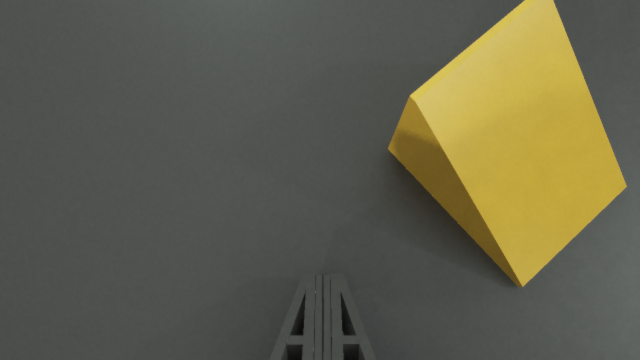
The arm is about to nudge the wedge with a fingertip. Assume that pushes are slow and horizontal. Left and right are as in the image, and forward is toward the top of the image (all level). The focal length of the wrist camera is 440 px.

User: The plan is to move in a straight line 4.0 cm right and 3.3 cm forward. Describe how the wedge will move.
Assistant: It slides along with almost no turn.

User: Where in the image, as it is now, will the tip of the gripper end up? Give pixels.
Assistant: (455, 177)

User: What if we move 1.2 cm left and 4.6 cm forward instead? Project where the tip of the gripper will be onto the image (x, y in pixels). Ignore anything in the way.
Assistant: (285, 137)
